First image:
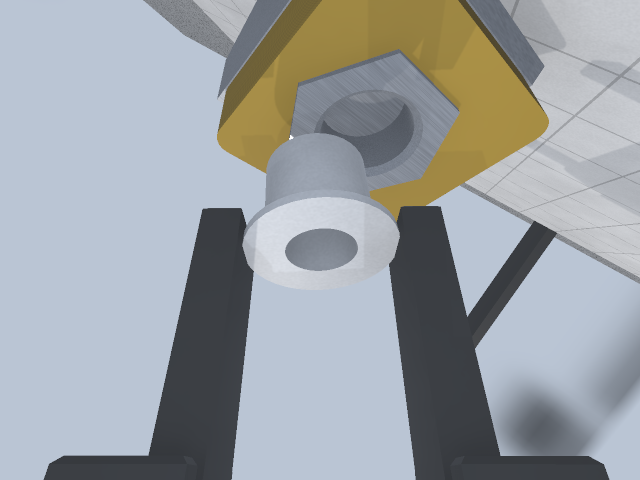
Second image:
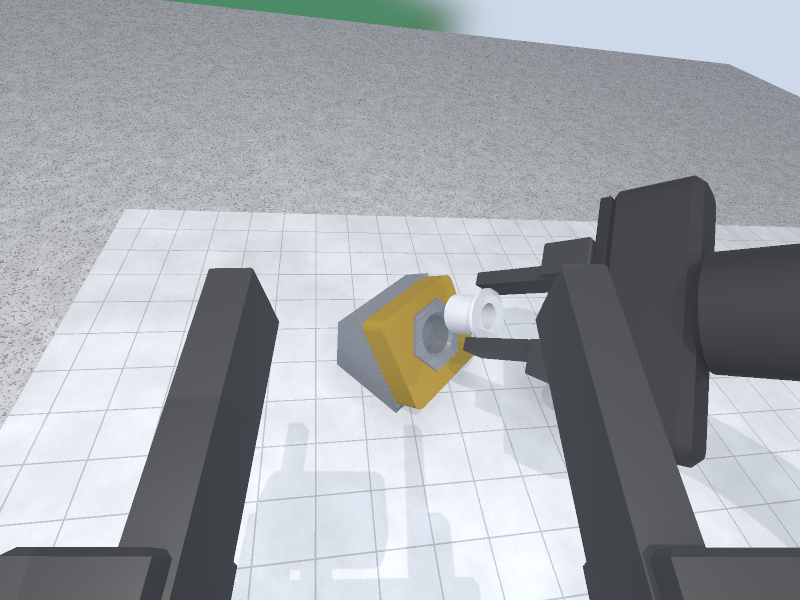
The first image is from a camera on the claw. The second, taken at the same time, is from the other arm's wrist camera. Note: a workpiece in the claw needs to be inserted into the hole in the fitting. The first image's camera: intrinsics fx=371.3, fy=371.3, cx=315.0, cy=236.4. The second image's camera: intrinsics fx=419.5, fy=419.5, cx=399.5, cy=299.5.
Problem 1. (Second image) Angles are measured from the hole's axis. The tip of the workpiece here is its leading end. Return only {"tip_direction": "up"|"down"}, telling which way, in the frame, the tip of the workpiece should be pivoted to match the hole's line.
{"tip_direction": "down"}
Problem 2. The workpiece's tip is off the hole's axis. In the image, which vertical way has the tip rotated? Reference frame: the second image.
Up
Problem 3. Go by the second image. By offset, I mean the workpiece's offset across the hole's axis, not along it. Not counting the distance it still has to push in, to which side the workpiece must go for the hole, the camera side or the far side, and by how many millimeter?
To the camera side, 3 mm.
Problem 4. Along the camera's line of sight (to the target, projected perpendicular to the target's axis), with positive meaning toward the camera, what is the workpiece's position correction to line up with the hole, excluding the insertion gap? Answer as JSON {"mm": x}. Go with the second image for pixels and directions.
{"mm": 3}
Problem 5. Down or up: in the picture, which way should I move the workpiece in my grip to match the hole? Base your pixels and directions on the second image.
down
